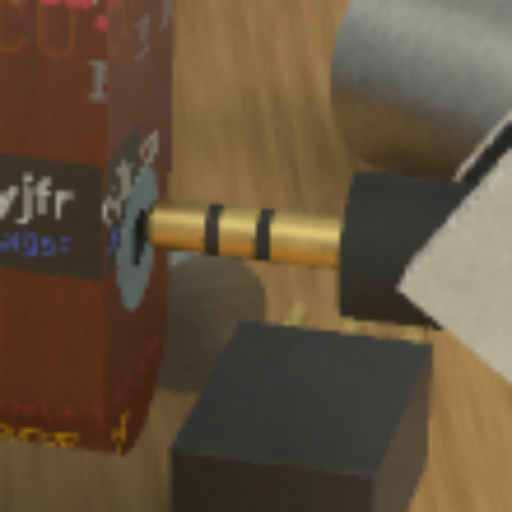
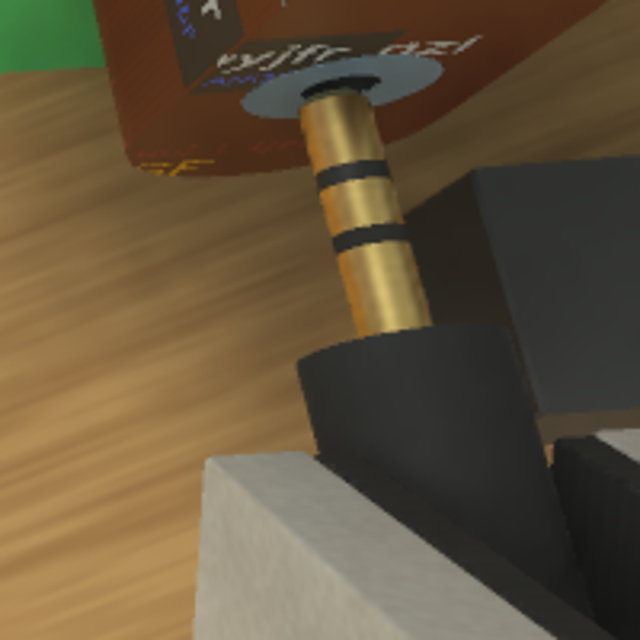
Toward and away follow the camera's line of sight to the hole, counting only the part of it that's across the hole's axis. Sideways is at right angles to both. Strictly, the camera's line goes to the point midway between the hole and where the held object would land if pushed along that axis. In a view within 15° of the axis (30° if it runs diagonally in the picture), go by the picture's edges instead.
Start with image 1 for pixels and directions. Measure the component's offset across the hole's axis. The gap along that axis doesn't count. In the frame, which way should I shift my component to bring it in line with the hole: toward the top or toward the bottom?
bottom
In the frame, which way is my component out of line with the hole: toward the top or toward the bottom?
top
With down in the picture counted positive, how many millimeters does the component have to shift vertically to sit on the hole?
1.2 mm
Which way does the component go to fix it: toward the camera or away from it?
Away from the camera, 2.4 mm.
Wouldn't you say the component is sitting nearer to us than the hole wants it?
Yes
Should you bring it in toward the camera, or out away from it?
Out away from it
